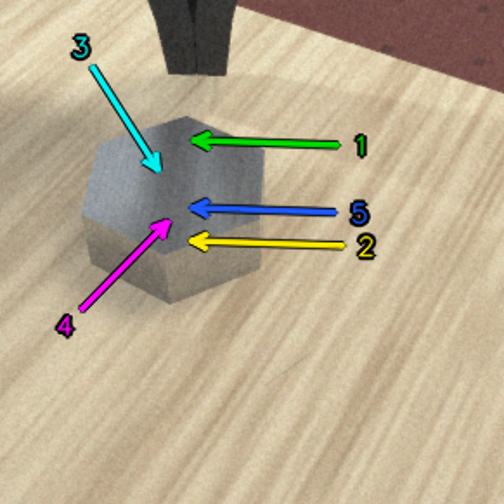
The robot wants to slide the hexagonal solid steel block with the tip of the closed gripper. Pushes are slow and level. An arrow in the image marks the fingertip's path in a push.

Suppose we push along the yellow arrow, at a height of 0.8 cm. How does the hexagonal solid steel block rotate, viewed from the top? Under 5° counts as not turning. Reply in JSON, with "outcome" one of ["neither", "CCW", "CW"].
{"outcome": "CW"}
